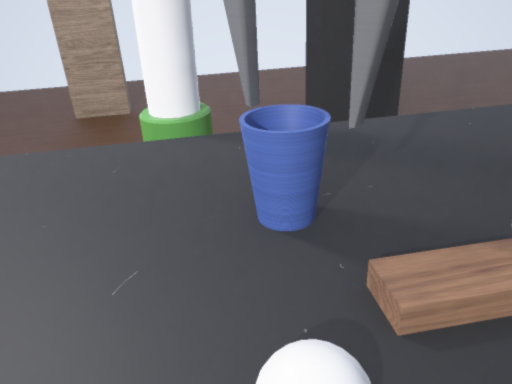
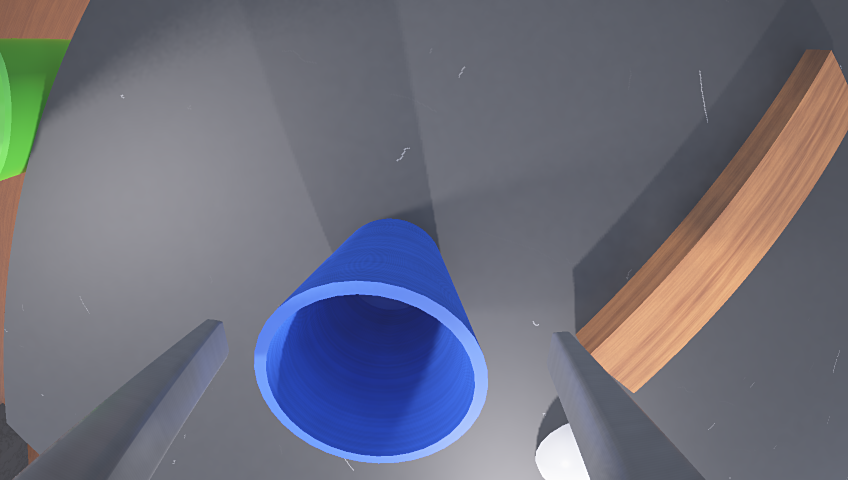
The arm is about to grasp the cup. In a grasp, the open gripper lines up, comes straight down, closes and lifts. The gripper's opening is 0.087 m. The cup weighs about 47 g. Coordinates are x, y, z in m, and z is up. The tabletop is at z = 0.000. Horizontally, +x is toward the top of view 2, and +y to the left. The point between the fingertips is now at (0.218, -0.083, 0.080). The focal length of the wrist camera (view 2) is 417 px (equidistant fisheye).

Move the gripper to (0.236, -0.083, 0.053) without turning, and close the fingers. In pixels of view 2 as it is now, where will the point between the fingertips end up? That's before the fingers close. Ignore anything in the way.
(389, 243)

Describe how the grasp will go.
It slips out as the fingers close.

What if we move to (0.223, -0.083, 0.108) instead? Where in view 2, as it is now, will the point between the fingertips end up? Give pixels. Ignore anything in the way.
(366, 407)

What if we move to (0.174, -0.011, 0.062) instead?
(207, 403)

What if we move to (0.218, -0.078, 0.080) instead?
(362, 347)

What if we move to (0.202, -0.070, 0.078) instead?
(340, 388)

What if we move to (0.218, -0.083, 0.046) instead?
(392, 288)

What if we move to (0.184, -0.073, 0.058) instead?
(364, 391)

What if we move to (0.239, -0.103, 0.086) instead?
(470, 284)
